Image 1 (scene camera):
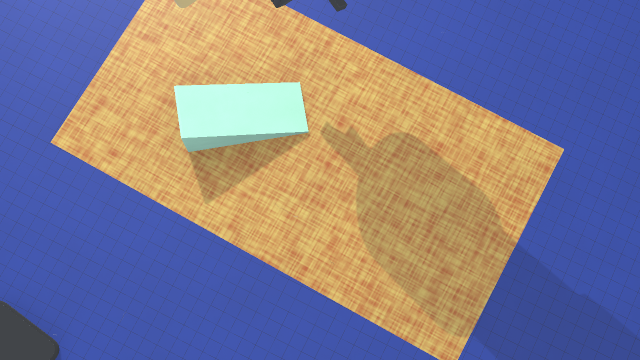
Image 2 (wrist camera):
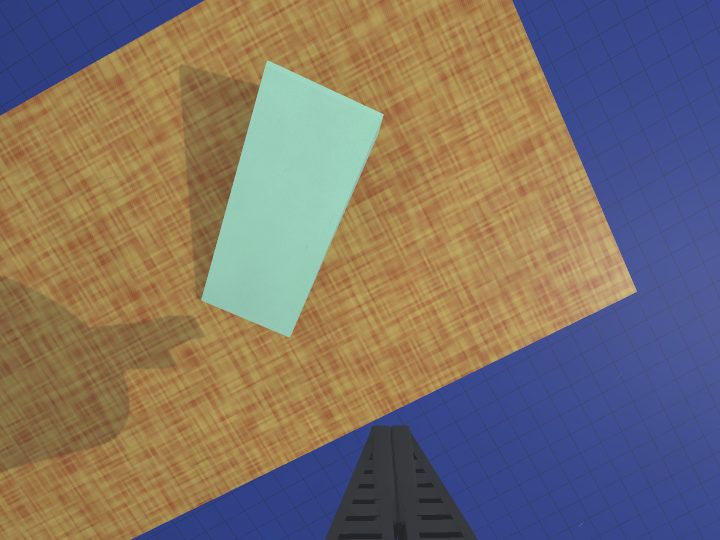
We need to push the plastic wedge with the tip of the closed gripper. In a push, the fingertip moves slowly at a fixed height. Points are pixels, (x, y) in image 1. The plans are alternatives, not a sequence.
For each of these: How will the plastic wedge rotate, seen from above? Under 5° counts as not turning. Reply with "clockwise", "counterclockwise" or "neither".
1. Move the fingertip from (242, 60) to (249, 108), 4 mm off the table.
clockwise
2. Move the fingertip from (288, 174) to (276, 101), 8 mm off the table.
counterclockwise
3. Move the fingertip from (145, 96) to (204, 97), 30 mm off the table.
clockwise
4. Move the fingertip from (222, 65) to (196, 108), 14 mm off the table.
counterclockwise
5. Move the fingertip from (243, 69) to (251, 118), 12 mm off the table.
clockwise
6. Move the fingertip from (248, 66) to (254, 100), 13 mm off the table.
clockwise
